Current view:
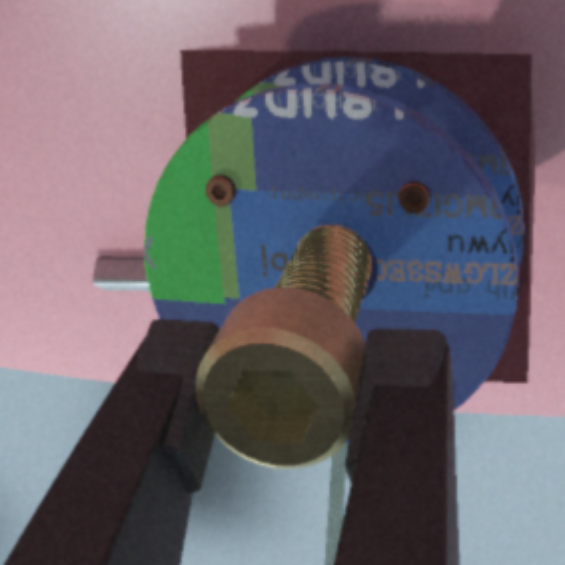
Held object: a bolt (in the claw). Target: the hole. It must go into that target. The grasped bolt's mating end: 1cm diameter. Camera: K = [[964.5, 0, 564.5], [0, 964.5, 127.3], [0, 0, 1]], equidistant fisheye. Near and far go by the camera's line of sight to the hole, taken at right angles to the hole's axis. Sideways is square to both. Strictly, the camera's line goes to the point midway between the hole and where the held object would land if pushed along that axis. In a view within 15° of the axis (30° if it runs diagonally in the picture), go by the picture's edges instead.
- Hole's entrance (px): [336, 267]
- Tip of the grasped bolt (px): [334, 259]
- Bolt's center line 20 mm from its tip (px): [302, 333]
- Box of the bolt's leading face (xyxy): [296, 223, 371, 294]
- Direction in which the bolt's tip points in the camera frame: [-0.05, -0.26, 0.96]
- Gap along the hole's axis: 1.8 mm
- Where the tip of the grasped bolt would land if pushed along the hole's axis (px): [337, 254]

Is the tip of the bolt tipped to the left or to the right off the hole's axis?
Left

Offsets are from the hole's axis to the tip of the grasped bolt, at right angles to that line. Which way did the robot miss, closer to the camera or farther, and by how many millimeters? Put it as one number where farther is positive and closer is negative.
-1.7 mm

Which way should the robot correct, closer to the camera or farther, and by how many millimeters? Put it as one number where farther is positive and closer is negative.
+1.7 mm
